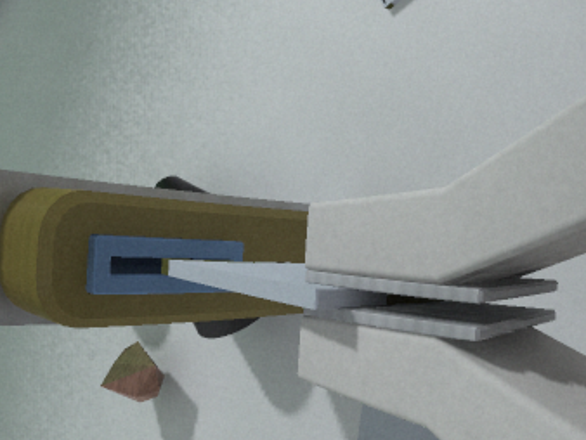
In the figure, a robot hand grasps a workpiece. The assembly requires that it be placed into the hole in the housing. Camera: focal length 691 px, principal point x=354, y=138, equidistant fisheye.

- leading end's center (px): x=235, y=268
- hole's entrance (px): x=175, y=266
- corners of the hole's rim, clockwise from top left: x=112, y=256, x=231, y=259, x=230, y=274, x=111, y=274
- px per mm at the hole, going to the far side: 4.8
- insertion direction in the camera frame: [-0.81, 0.02, 0.59]
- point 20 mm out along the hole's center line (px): x=266, y=281
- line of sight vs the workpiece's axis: 34°
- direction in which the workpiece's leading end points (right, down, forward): [-0.69, 0.05, 0.72]
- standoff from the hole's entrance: 14.7 mm
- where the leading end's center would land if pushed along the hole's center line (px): x=171, y=258
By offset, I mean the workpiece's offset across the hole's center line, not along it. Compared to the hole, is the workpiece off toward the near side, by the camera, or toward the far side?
Toward the near side, 1.2 mm.
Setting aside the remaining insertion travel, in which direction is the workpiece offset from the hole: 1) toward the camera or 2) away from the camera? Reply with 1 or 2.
1
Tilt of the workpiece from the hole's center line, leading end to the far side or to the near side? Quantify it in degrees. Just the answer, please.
10° to the far side
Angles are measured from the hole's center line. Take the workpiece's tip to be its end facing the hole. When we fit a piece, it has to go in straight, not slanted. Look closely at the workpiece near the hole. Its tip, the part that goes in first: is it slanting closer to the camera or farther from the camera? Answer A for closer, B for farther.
B
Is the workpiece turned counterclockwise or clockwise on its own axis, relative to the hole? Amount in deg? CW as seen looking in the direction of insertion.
0°
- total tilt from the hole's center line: 10°
